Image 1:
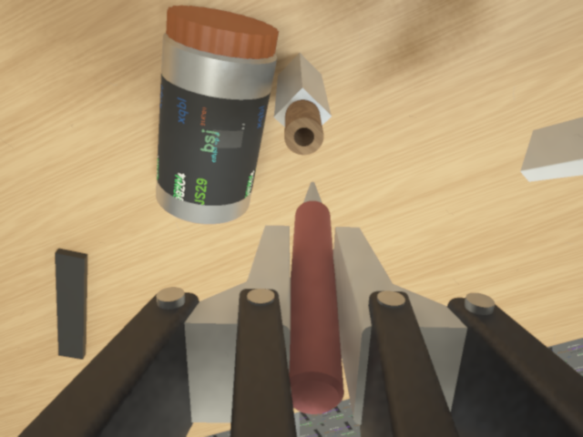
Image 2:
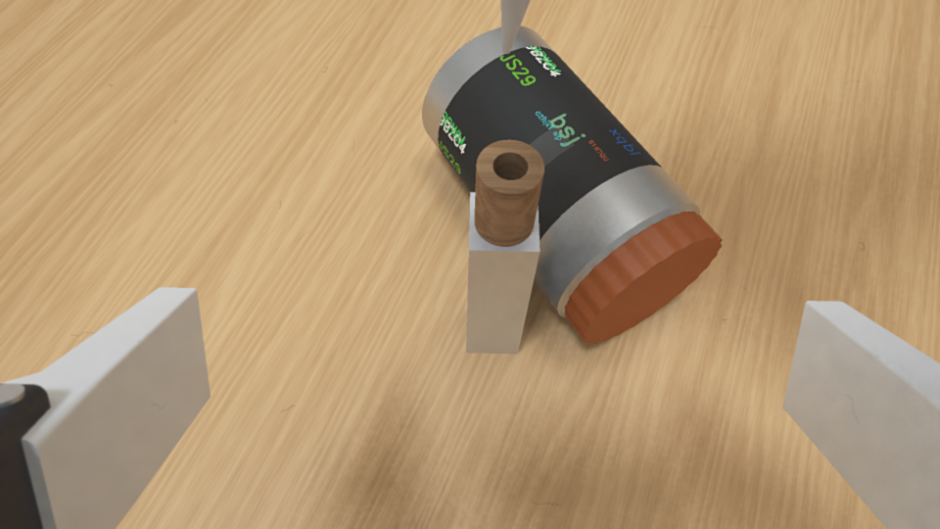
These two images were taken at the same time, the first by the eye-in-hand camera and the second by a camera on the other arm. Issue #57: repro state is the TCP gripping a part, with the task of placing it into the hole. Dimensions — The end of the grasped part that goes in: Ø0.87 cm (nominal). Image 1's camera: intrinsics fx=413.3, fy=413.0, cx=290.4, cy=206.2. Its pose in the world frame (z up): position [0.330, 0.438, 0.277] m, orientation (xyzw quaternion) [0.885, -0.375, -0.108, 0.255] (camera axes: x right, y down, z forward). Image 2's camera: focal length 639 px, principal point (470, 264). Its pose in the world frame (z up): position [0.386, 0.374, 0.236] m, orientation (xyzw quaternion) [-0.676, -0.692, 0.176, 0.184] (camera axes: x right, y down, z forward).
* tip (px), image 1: (312, 183)
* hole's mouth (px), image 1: (304, 137)
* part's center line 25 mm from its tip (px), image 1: (312, 217)
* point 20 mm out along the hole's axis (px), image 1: (305, 156)
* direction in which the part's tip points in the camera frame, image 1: [0.04, -0.48, 0.88]
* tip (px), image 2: (506, 50)
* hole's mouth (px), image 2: (510, 166)
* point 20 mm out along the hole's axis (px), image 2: (516, 112)
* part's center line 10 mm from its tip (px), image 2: (513, 11)
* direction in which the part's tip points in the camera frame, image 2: [-0.09, 0.48, 0.87]
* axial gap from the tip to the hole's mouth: 3.8 cm
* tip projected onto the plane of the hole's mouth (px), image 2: (496, 164)
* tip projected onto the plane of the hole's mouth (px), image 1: (308, 143)
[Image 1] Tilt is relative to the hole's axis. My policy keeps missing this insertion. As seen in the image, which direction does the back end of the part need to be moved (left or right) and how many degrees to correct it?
Right, 2.2 degrees
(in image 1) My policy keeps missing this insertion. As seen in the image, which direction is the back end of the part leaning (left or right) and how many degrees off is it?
Left, 2.2 degrees
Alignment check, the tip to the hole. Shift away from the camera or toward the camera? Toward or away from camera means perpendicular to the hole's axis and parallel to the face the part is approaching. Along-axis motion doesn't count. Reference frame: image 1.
toward
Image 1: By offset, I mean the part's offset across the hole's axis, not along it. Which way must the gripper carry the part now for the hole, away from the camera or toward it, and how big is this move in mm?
Toward the camera, 3 mm.
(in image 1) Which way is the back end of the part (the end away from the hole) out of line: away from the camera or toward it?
Toward it
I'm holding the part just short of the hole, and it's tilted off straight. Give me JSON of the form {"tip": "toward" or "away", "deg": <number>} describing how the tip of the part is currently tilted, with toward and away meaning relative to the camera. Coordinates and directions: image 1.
{"tip": "away", "deg": 3.6}
